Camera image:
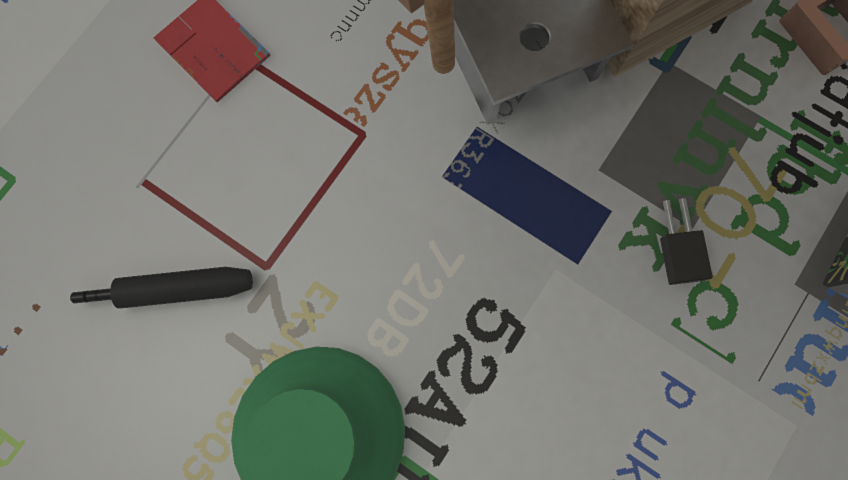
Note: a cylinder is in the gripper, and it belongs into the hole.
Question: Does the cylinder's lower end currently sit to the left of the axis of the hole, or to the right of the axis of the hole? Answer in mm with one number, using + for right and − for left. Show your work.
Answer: Leading end at (443, 62), hole at (534, 36)
Gap along the axis ≈ 6.7 mm
Pushed straight in, it lands at (443, 73)
Its miss has a component of 83.6 px left
Scale that way ≈ 3.48 px/mm
Offset = 83.6 / 3.48 = 24.0 mm
=> -24.0
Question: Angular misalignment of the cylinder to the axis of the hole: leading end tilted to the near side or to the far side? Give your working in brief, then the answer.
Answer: If it were straight, the cylinder would be seen about 27° from end-on
It's seen about 17° from end-on
Its top leans 27 - 17 = 10° to the near side, so its leading end points to the far side
=> Far side
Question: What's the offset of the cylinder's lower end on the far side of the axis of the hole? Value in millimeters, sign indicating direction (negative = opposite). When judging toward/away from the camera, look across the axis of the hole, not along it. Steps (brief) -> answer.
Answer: Leading end at (443, 62), hole at (534, 36)
Gap along the axis ≈ 6.7 mm
Pushed straight in, it lands at (443, 73)
Its miss has a component of 51.3 px to the near side
Scale that way ≈ 3.21 px/mm
Offset = 51.3 / 3.21 = 16.0 mm
=> -16.0
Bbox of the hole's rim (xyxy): [520, 23, 549, 50]
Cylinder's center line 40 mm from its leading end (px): (438, 4)
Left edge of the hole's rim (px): (520, 34)
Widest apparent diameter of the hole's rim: 29 px
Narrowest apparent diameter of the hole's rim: 27 px
